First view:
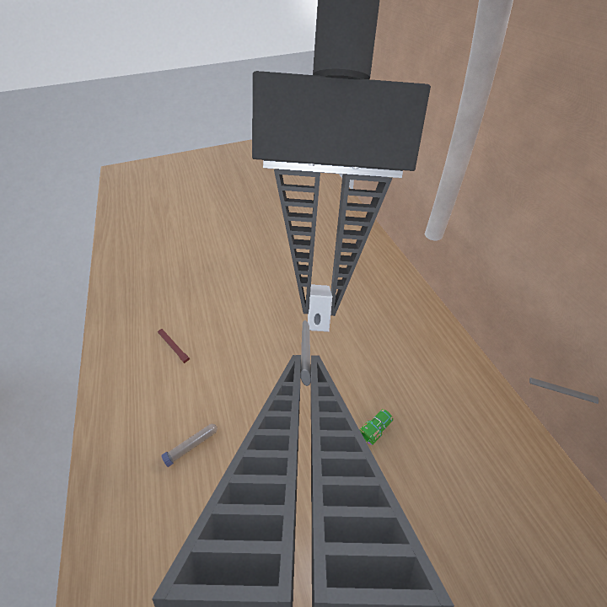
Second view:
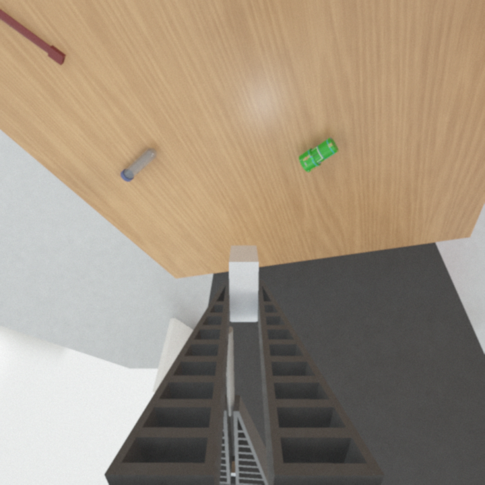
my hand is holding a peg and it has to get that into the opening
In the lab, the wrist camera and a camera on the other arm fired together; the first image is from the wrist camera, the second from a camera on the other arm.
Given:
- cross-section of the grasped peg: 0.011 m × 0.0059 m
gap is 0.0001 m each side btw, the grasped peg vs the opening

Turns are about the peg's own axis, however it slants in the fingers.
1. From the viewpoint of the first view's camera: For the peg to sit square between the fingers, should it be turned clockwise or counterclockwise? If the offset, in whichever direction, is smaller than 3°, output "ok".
Clockwise
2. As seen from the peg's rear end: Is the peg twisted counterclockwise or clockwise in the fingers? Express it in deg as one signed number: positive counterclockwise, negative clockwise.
12.1
